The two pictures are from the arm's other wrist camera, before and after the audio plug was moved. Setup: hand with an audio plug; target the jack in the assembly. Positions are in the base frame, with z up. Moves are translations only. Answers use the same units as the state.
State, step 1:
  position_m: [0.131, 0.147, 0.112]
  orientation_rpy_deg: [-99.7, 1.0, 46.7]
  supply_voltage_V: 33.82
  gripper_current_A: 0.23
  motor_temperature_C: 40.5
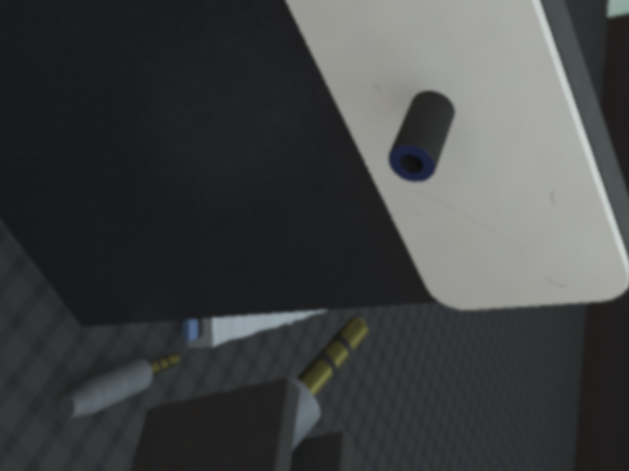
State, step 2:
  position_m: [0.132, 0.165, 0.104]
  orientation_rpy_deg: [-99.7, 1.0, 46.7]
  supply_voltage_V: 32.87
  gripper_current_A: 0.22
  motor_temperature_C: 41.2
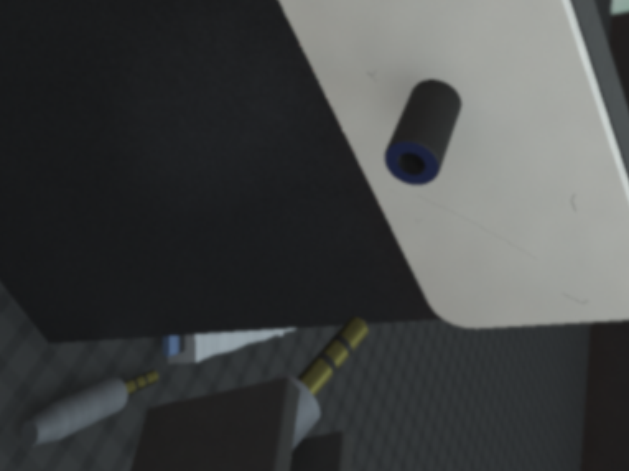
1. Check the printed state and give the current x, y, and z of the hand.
[0.132, 0.165, 0.104]
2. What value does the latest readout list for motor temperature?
41.2 C
